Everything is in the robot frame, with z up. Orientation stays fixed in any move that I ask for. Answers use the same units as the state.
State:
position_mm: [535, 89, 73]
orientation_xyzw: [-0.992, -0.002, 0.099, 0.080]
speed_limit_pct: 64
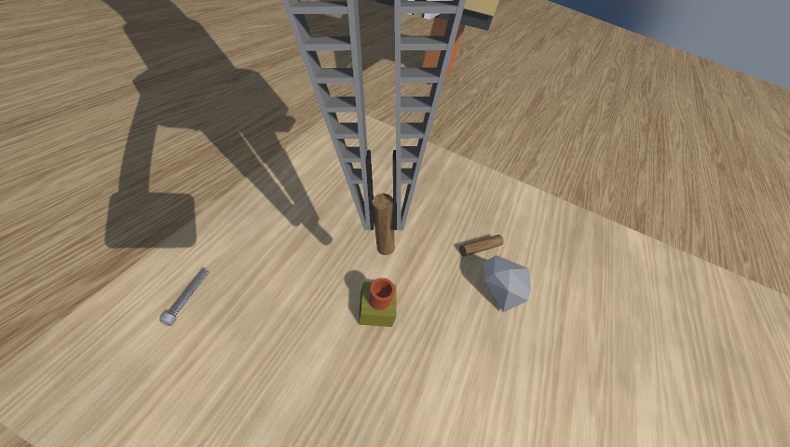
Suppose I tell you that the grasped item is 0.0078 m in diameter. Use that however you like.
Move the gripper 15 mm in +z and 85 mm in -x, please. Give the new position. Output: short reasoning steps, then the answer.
Now at [535, 89, 73]
Move by [-85, 0, 15]
x: 535 - 85 = 450
y: 89 + 0 = 89
z: 73 + 15 = 88
Answer: [450, 89, 88]
